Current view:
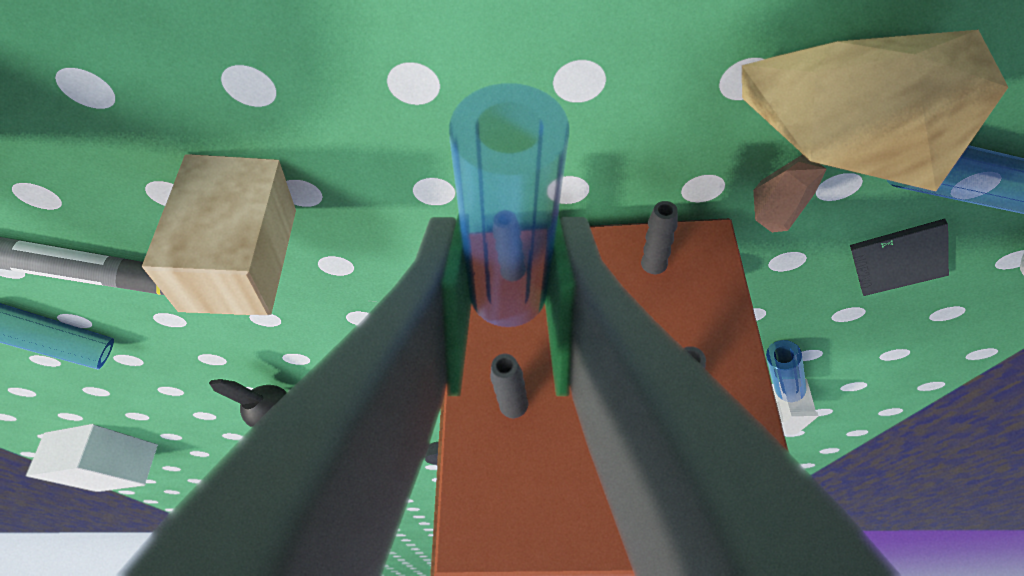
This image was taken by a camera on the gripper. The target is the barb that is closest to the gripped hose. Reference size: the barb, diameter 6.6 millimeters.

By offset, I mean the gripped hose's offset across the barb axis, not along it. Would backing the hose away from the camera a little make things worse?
Yes
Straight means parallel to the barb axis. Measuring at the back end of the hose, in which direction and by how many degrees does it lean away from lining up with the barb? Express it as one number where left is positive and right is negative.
-5°
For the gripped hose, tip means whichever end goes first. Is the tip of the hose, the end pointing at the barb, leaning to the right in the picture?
No
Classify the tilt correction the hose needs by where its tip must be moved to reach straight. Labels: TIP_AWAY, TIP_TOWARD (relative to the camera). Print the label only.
TIP_TOWARD
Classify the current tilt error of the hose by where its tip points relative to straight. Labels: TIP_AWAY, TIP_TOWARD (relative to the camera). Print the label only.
TIP_AWAY
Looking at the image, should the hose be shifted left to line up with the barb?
Yes
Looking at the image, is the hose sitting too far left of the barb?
No
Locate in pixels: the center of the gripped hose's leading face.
[508, 292]
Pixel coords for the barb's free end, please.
[504, 365]
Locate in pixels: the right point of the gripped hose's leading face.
[545, 285]
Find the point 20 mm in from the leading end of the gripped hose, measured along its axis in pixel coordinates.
[508, 224]
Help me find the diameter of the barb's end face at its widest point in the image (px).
26
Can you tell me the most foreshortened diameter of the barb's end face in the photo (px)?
24
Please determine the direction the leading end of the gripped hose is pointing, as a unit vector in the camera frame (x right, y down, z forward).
[0.00, 0.46, 0.89]
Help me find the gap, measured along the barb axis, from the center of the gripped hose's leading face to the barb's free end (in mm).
24.2
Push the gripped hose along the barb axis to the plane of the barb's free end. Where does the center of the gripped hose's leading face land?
[519, 354]
